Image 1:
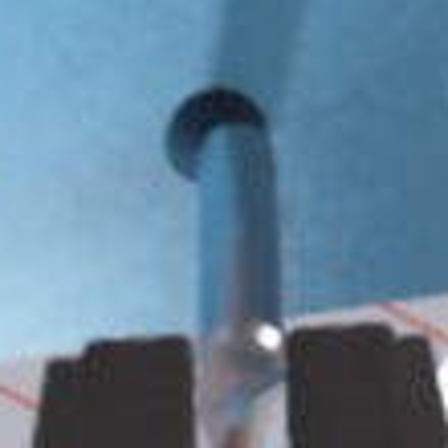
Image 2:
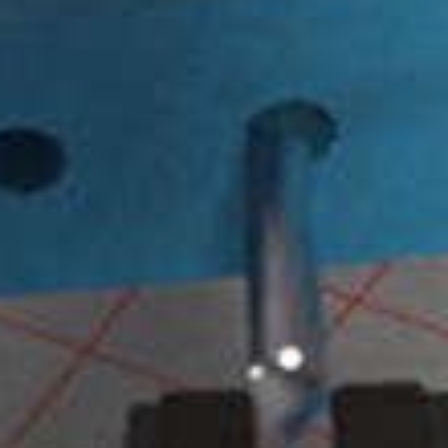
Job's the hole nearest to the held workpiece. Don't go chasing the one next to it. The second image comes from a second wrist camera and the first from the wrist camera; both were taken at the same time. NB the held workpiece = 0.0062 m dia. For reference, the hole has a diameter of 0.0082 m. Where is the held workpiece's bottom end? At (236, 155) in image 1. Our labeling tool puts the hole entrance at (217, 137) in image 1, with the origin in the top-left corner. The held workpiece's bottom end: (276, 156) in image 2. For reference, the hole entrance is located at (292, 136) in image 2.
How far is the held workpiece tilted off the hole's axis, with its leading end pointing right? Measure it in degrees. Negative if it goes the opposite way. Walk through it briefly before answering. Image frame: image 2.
Leading end at (276, 156)
30 mm back along its center line: (289, 398)
If it were straight, that would be at (288, 411)
The difference has a component of 1.7 px right
At about 12.83 px/mm, that's 1.7 / 12.83 = 0.1 mm
Its tail end leans asin(0.1 / 30) = 0° that way
Answer: 0

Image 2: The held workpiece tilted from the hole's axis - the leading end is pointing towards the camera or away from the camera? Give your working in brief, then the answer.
If it were straight, the held workpiece would be seen about 43° from end-on
It's seen about 40° from end-on
Its tail end leans 43 - 40 = 3° towards the camera, so its leading end points away from the camera
Answer: away

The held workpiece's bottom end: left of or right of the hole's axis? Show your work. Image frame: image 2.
Leading end at (276, 156), hole at (292, 136)
Gap along the axis ≈ 2.9 mm
Pushed straight in, it lands at (275, 134)
Its miss has a component of 16.8 px left
Scale that way ≈ 11.06 px/mm
Offset = 16.8 / 11.06 = 1.5 mm
Answer: left

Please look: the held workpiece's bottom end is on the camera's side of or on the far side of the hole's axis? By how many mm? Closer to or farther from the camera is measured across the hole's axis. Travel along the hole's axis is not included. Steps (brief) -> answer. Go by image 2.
Image 2: leading end at (276, 156), hole at (292, 136)
Image 1: leading end at (236, 155), hole at (217, 137)
Let g be the gap along the axis, d the offset away from image 2's camera, and s the offset to the right in image 2
s ≈ -1.5 mm
In image 2 it looks 1.7 mm out along the axis: 0.67 g + 0.74 d = 1.7
In image 1 it looks 1.4 mm out along the axis: 0.42 g - 0.91 d + 0.02 s = 1.4
Solving: g = 2.8 mm, d = -0.3 mm
Answer: camera's side, 0.3 mm
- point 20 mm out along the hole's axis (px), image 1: (219, 260)
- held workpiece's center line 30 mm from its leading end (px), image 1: (242, 381)
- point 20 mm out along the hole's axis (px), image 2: (301, 295)
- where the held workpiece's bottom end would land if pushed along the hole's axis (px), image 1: (236, 139)

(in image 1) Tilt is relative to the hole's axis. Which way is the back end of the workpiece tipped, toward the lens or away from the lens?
Away from the lens

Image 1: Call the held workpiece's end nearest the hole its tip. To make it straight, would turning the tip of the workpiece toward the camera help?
No
